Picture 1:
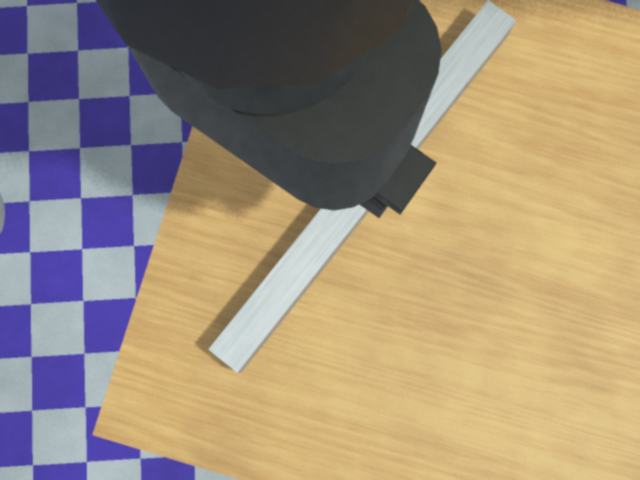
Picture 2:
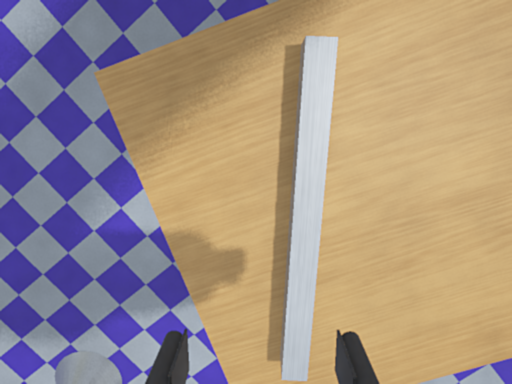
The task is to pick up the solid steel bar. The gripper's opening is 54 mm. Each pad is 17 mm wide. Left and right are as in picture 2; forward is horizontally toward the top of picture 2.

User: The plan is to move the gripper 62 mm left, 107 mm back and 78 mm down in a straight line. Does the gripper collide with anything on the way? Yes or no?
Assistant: No
